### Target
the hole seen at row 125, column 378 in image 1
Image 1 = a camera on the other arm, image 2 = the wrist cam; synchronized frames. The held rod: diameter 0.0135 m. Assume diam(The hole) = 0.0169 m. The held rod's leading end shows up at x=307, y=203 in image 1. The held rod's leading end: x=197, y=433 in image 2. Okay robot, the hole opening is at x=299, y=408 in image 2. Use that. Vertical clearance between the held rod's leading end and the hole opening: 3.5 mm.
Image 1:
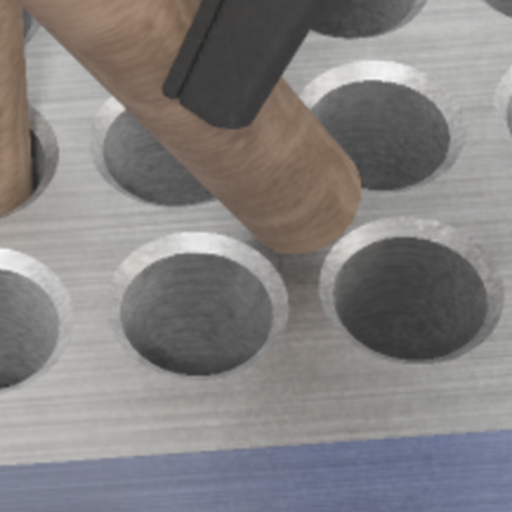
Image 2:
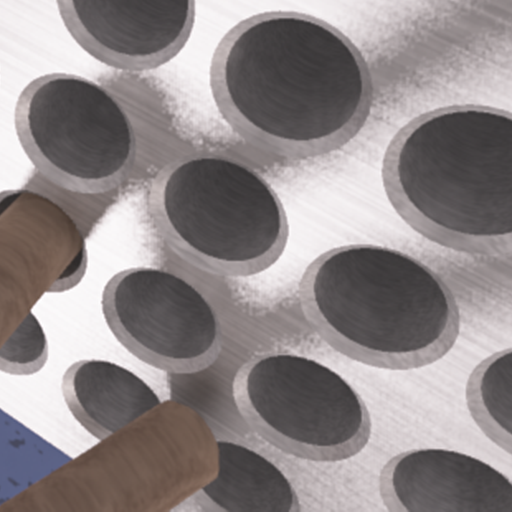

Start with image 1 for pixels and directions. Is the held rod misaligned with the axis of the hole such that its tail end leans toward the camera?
Yes

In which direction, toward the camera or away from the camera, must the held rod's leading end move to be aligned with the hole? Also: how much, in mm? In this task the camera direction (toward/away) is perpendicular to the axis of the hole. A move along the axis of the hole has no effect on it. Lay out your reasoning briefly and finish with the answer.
Image 1: tip at x=307, y=203, hole at x=378, y=125
Image 2: tip at x=197, y=433, hole at x=299, y=408
Let g be the gap along the axis, d the offset away from image 1's camera, and s the offset to the right in image 1
s ≈ -6.8 mm
In image 1 it looks -9.5 mm out along the axis: 0.65 g + 0.76 d + 0.02 s = -9.5
In image 2 it looks 10.4 mm out along the axis: 0.72 g - 0.64 d + 0.28 s = 10.4
Solving: g = 3.5 mm, d = -15.3 mm
Answer: Away, 15.3 mm

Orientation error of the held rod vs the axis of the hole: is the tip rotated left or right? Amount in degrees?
Right, 20°
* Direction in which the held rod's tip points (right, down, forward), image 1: [0.44, 0.33, 0.83]
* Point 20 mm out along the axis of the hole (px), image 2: x=258, y=510
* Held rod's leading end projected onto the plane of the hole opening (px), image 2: x=205, y=418
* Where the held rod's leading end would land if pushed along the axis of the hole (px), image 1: x=305, y=222
